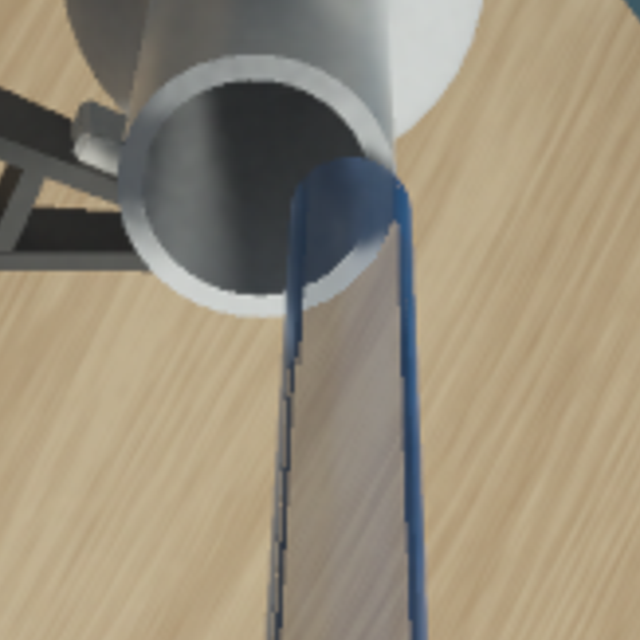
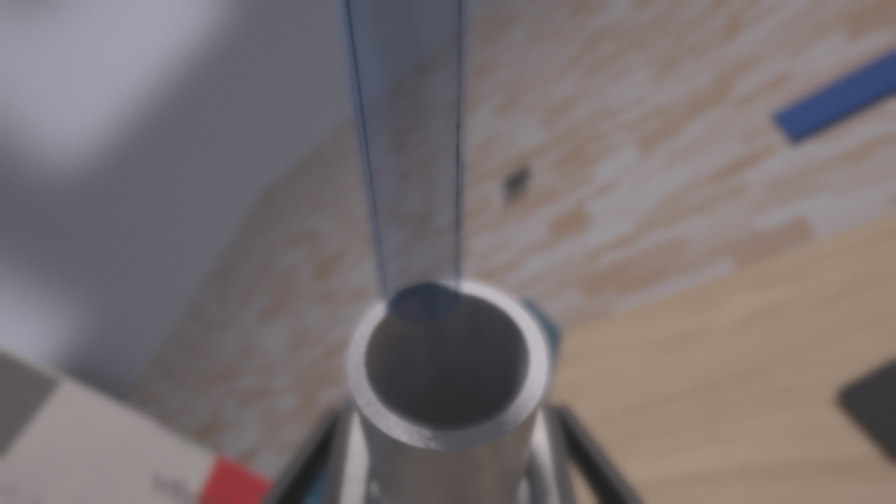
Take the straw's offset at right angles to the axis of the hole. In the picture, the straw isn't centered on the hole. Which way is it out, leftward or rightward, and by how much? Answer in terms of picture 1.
Rightward, 5.6 mm
